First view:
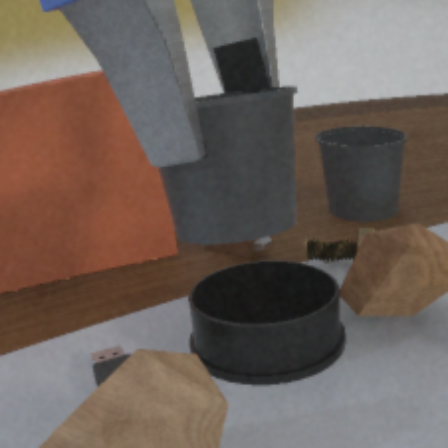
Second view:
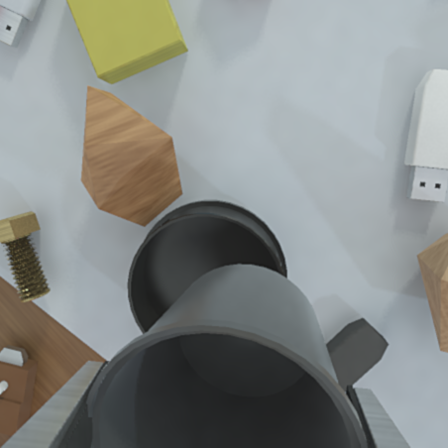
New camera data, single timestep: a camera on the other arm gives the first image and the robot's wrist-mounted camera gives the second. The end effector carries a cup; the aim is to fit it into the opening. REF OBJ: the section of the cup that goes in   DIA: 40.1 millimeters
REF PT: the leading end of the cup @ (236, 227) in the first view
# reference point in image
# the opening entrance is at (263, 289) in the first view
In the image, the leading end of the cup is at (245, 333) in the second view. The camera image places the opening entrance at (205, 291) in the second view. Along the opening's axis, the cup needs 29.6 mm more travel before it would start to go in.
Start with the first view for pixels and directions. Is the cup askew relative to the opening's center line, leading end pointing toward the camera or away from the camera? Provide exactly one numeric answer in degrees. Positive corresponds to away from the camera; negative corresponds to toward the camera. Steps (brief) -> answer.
If it were straight, the cup would be seen about 70° from end-on
It's seen about 77° from end-on
Its rear end leans 77 - 70 = 7° away from the camera, so its leading end points toward the camera
Answer: -7
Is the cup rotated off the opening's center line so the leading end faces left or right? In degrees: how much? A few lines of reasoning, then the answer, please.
Leading end at (236, 227)
30 mm back along its center line: (223, 139)
If it were straight, that would be at (227, 140)
The difference has a component of 4.1 px left
At about 3.14 px/mm, that's 4.1 / 3.14 = 1.3 mm
Its rear end leans asin(1.3 / 30) = 2° that way, so its leading end points right
Answer: right, 2 degrees
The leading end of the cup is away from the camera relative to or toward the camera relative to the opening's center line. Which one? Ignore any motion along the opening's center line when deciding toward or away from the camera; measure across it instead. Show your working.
The first view: leading end at (236, 227), opening at (263, 289)
The second view: leading end at (245, 333), opening at (205, 291)
Let g be the gap along the axis, d the offset away from the first view's camera, and s the offset to the right in the first view
s ≈ -7.4 mm
In the first view it looks 21.4 mm out along the axis: 0.9 g + 0.43 d + 0.01 s = 21.4
In the second view it looks 14.2 mm across the axis (right is positive): -0.72 d - 0.69 s = 14.2
Solving: g = 29.9 mm, d = -12.6 mm
Answer: toward
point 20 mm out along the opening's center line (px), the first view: (259, 239)
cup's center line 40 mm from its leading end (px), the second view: (221, 441)
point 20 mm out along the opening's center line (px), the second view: (197, 313)
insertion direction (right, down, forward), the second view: [0.09, -0.11, 0.99]
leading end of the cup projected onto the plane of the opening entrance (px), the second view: (247, 296)
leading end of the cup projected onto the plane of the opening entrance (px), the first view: (244, 306)
